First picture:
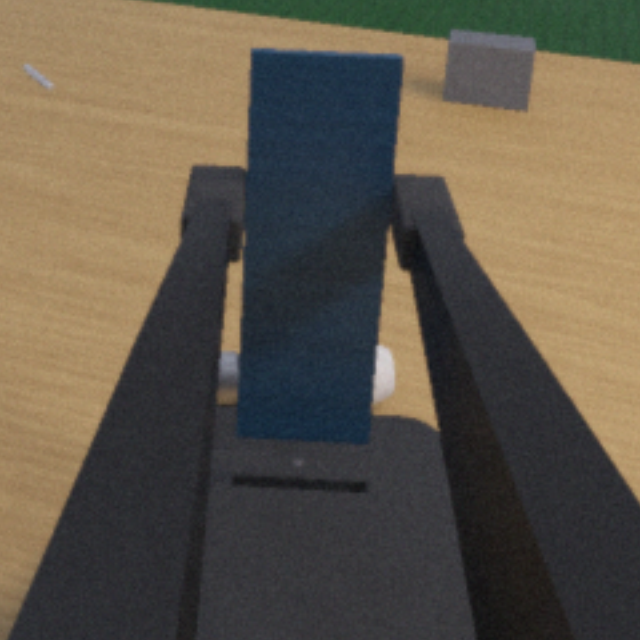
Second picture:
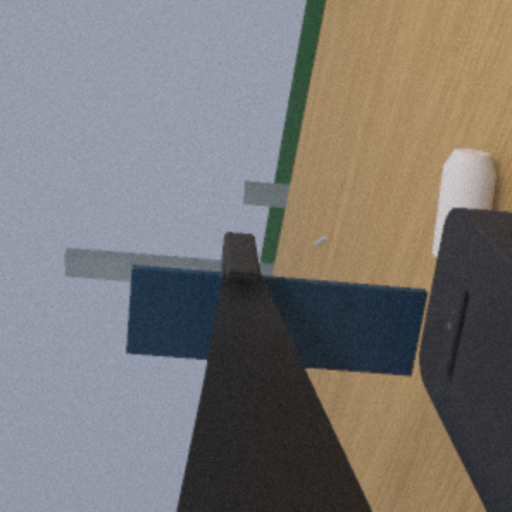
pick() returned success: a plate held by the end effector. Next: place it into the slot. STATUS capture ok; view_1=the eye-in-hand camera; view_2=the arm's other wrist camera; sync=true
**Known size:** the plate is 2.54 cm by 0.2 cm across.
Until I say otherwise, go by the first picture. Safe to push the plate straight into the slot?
Yes. It's lined up and straight, so guide it straight in.
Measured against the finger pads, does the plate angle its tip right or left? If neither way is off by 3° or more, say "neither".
neither
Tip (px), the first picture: (302, 438)
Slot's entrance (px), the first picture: (298, 481)
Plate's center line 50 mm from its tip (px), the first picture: (317, 205)
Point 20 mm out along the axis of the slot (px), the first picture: (304, 396)
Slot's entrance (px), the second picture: (457, 336)
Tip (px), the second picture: (418, 333)
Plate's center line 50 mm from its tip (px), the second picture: (234, 318)
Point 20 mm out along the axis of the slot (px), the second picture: (383, 330)
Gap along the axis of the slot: 10.5 mm
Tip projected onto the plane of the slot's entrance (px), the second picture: (457, 336)
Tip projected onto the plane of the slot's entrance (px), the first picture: (299, 482)
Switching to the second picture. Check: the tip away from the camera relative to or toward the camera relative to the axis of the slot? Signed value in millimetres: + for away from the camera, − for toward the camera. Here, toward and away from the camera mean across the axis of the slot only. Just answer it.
-0.1
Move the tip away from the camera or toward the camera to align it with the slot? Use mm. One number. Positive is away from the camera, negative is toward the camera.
0.1
